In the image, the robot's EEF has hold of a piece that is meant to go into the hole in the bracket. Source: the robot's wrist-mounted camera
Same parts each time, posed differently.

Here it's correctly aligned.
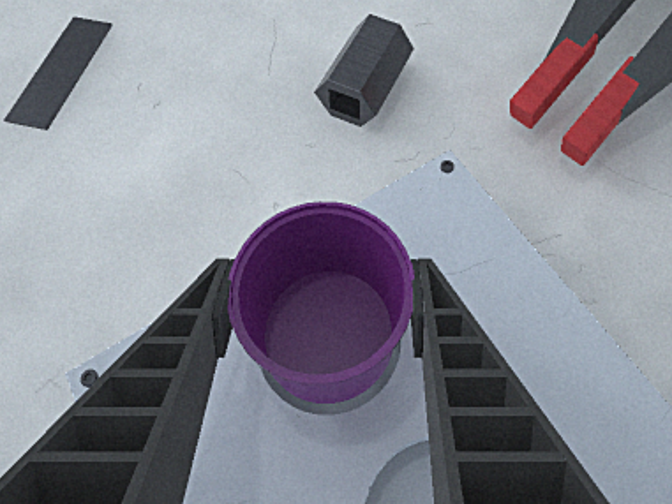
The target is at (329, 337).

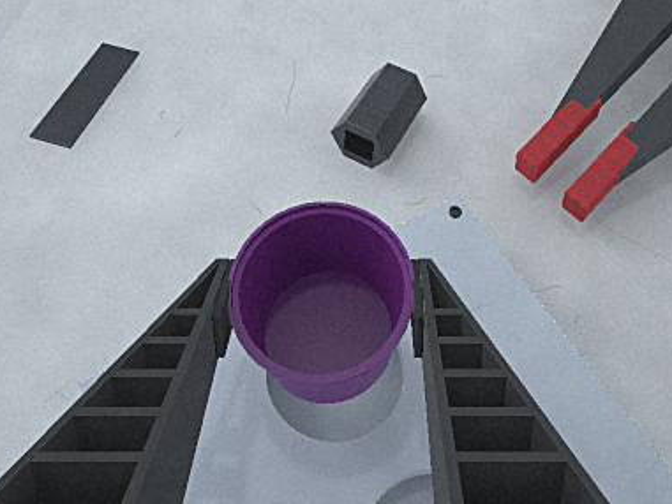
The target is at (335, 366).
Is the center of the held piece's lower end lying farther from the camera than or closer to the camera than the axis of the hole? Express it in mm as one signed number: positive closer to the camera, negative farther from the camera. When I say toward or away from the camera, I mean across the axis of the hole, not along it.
-3.3
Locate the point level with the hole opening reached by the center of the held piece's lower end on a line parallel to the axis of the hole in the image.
(327, 355)

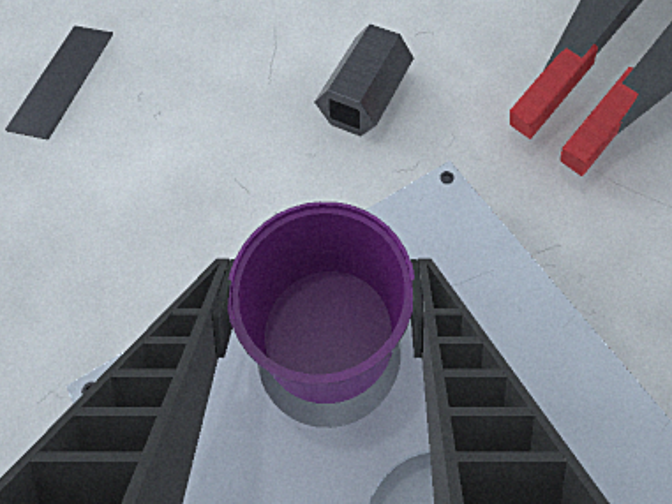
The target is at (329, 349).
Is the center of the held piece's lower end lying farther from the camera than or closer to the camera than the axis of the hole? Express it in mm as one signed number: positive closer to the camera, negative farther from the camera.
-2.5
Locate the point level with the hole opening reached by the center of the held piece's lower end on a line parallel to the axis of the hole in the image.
(329, 340)

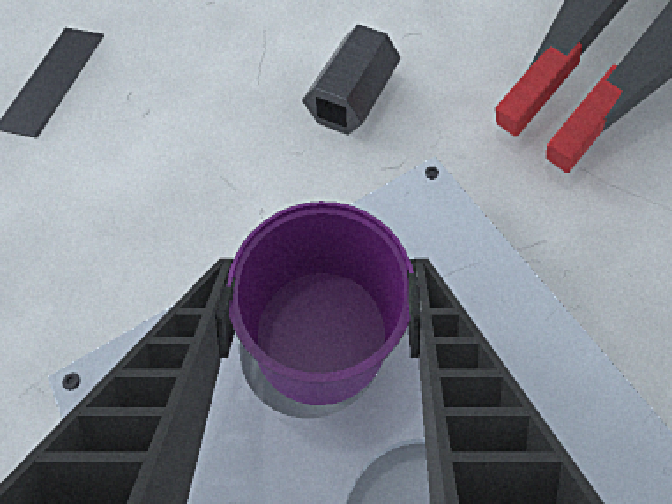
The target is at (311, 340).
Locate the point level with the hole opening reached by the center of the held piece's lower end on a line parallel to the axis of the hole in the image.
(322, 340)

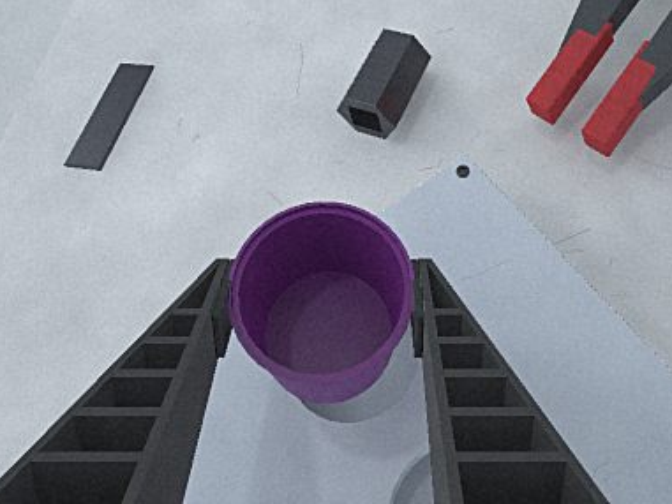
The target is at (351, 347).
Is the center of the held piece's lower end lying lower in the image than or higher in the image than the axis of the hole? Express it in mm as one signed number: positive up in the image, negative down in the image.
0.0
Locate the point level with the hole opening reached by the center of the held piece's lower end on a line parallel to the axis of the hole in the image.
(338, 348)

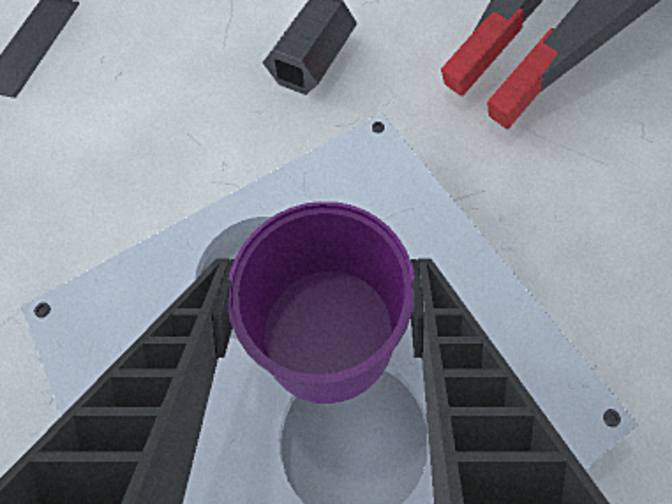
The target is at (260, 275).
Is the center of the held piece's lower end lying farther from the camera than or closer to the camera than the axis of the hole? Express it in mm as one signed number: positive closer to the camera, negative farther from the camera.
28.5
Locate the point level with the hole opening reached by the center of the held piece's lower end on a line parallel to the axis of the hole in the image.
(330, 347)

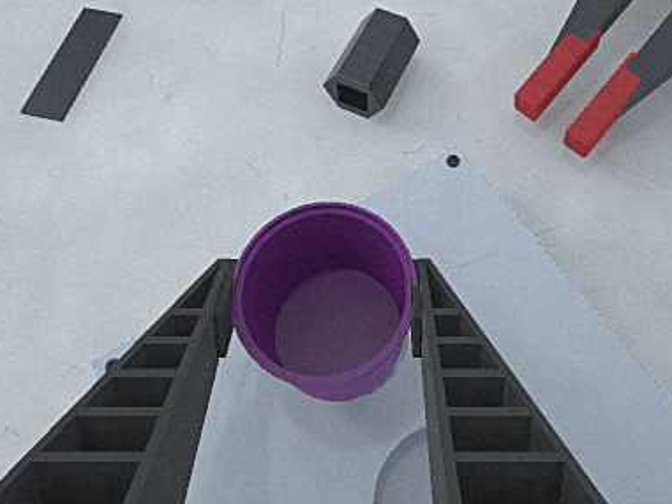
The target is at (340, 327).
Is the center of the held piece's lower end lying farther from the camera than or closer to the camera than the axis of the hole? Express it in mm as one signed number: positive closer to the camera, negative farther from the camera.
3.9
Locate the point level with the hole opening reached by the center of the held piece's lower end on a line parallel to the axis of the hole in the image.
(339, 341)

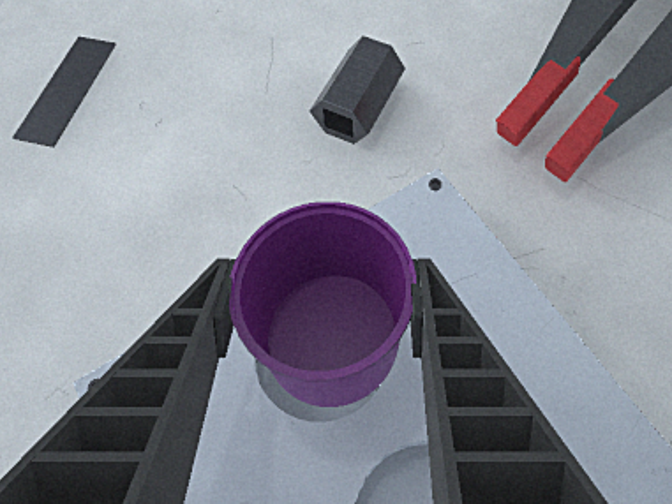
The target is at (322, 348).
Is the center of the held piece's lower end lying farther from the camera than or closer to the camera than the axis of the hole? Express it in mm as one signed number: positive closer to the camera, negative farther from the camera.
3.1
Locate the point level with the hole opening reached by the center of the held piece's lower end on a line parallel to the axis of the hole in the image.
(334, 355)
